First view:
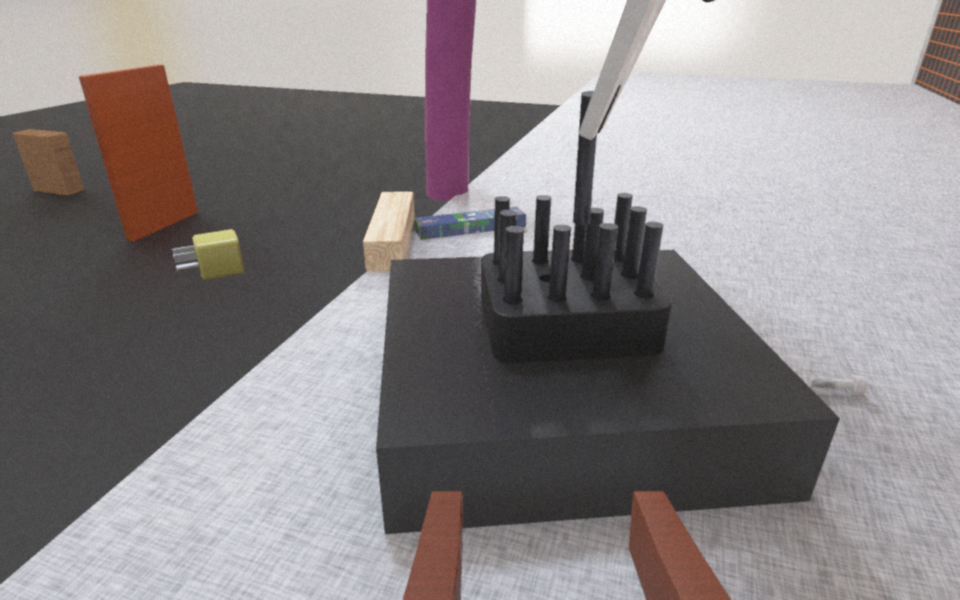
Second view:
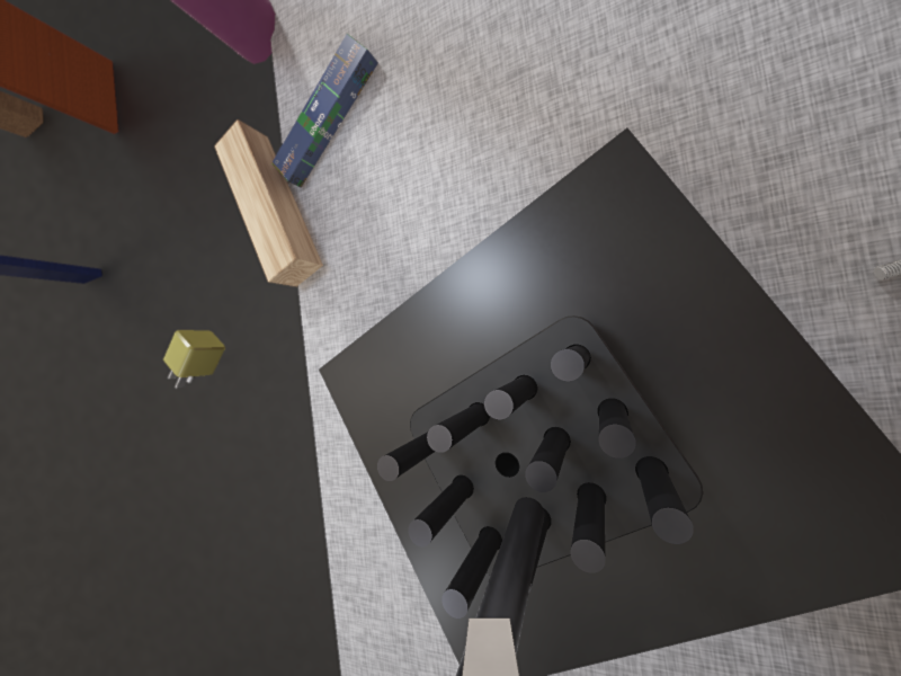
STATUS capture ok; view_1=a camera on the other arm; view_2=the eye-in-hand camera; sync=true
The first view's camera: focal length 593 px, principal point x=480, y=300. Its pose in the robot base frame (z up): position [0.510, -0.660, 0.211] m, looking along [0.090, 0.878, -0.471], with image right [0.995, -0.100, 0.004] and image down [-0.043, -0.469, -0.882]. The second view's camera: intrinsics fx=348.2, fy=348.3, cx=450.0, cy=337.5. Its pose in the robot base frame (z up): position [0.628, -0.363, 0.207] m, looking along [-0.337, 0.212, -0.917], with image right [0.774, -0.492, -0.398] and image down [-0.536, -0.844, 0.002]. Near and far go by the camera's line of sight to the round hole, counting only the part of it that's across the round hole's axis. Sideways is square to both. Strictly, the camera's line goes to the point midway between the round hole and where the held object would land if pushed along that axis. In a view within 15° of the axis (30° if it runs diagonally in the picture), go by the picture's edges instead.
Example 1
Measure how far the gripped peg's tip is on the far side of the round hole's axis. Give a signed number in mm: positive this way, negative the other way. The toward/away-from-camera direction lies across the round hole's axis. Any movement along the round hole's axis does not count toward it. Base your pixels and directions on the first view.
-4
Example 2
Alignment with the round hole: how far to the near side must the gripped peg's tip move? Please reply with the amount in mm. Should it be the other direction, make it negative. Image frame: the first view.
-4
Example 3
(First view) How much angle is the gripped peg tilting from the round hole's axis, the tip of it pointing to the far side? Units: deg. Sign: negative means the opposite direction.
+8
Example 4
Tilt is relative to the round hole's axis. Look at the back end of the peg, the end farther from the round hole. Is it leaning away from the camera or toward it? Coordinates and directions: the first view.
Toward it
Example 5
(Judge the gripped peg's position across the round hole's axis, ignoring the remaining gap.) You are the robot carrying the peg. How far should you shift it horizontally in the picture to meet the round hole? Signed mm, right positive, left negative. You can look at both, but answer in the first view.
-14 mm
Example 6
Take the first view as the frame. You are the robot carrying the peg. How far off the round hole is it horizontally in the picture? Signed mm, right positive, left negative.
+14 mm
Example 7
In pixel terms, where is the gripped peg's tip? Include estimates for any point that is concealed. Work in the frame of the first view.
x=581, y=221
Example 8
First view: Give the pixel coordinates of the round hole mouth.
x=548, y=278
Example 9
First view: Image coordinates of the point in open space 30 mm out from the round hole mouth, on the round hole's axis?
x=551, y=223
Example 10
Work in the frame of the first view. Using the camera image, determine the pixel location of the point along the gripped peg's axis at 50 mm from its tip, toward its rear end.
x=588, y=119
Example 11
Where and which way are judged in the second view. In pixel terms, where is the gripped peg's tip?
x=529, y=511
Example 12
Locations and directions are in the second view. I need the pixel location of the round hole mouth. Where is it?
x=507, y=464
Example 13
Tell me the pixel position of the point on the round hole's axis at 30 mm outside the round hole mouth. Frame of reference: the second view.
x=482, y=497
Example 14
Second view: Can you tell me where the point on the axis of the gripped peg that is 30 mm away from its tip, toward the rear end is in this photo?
x=505, y=599
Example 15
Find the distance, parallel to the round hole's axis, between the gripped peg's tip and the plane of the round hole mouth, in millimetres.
34 mm
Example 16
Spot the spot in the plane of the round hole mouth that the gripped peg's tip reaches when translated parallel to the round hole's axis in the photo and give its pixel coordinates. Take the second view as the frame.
x=546, y=469
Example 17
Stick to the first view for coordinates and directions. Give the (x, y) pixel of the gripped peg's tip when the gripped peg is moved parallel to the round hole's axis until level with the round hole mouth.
x=575, y=283
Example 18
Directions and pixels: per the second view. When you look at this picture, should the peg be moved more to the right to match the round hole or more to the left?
left
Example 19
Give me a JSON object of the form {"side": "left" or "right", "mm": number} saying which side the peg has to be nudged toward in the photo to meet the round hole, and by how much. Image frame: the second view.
{"side": "left", "mm": 13}
